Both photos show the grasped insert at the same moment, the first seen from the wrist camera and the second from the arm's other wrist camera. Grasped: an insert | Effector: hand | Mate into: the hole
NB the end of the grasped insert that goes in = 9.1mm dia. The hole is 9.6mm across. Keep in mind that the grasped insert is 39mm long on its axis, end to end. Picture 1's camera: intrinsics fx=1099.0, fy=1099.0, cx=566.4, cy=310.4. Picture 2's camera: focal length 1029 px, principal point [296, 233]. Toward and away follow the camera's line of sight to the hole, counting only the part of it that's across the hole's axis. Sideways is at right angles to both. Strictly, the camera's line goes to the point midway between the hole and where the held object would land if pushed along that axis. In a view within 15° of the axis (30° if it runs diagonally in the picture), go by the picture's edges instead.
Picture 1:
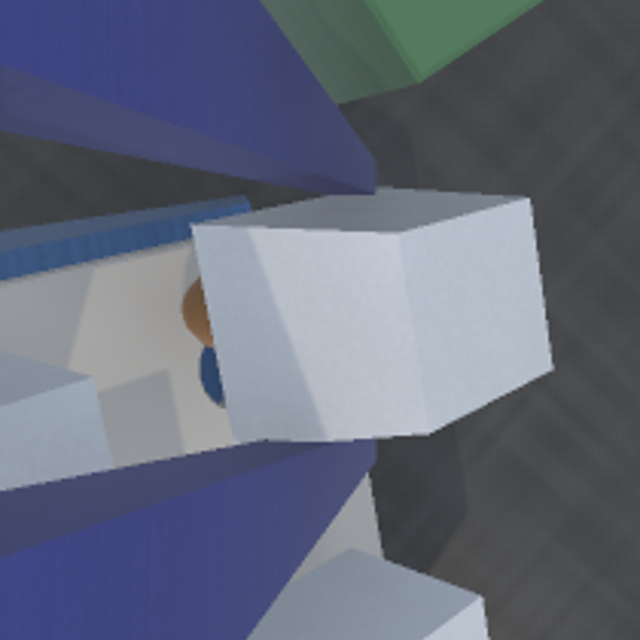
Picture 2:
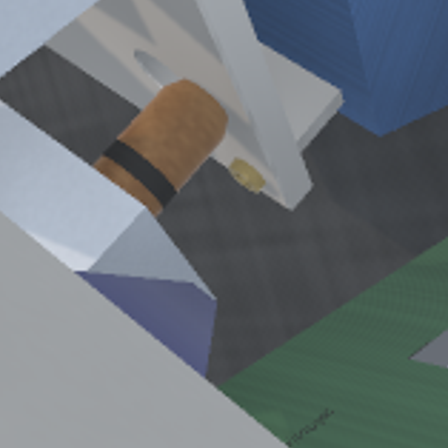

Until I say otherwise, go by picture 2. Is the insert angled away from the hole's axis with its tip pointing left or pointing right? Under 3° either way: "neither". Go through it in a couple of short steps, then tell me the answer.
Tip at [205, 100]
20 mm back along its center line: [89, 231]
If it were straight, that would be at [88, 230]
The difference has a component of 0.8 px right
At about 9.11 px/mm, that's 0.8 / 9.11 = 0.1 mm
Its back end leans asin(0.1 / 20) = 0° that way
Answer: neither

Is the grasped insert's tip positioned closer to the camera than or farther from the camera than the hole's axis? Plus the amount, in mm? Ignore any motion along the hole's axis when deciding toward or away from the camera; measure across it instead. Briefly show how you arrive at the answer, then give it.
Picture 2: tip at [205, 100], hole at [166, 80]
Picture 1: tip at [207, 308], hole at [235, 366]
Let g be the gap along the axis, d the offset away from picture 2's camera, and s the offset to the right in picture 2
s ≈ 4.9 mm
In picture 2 it looks -1.4 mm out along the axis: 0.97 g + 0.24 d = -1.4
In picture 1 it looks -3.4 mm out along the axis: 0.64 g + 0.73 d + 0.21 s = -3.4
Solving: g = 0.1 mm, d = -6.1 mm
Answer: Closer, 6.1 mm

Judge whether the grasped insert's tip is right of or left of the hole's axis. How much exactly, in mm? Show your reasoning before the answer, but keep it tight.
Tip at [205, 100], hole at [166, 80]
Gap along the axis ≈ 0.2 mm
Pushed straight in, it lands at [206, 99]
Its miss has a component of 42.0 px right
Scale that way ≈ 8.63 px/mm
Offset = 42.0 / 8.63 = 4.9 mm
Answer: Right, 4.9 mm

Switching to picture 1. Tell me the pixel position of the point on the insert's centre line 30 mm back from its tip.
[408, 308]

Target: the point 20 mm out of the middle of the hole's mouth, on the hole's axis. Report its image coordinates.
[360, 371]

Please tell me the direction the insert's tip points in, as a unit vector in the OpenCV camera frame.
[-0.84, 0.00, 0.54]

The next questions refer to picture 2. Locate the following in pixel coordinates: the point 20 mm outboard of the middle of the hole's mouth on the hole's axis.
[53, 204]

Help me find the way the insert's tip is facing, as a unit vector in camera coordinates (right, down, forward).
[0.63, -0.75, 0.20]

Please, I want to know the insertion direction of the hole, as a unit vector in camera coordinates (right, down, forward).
[0.63, -0.75, 0.22]

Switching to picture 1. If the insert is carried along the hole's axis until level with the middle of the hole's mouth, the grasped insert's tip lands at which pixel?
[206, 308]
